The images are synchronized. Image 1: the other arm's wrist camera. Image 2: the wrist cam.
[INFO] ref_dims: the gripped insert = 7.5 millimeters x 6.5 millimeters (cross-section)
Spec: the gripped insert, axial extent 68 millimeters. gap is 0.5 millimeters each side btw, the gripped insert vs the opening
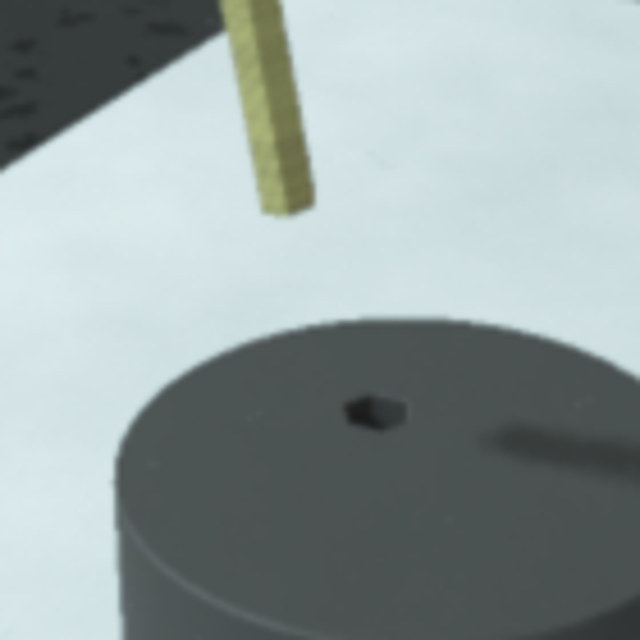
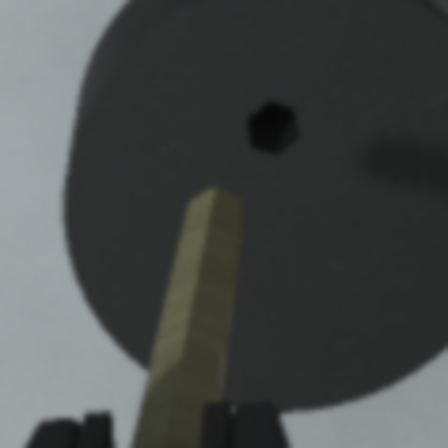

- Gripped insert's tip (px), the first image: (289, 203)
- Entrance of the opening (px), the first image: (377, 411)
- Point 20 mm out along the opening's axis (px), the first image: (376, 268)
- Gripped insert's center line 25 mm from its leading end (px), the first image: (254, 15)
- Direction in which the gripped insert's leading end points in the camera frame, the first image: [0.21, 0.88, 0.42]
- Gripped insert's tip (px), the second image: (217, 213)
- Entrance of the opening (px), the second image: (274, 128)
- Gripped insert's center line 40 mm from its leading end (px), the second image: (180, 410)
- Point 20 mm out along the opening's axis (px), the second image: (291, 180)
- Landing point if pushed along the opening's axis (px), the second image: (205, 132)
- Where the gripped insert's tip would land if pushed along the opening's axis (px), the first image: (293, 409)
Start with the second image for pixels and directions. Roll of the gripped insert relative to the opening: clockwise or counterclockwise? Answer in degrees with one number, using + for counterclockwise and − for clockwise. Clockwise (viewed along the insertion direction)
-6
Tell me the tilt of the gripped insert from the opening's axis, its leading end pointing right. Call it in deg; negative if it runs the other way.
8
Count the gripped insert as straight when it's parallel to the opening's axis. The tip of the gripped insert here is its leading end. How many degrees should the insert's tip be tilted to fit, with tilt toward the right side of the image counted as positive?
-8°
